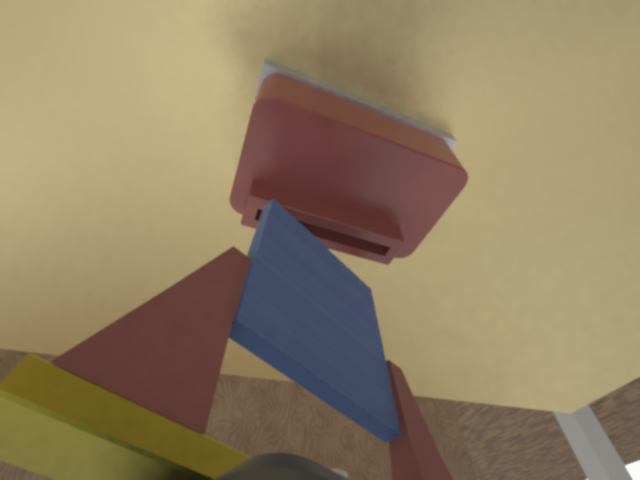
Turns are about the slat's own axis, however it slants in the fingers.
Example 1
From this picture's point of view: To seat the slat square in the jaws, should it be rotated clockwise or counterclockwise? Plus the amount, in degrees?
counterclockwise, 3°
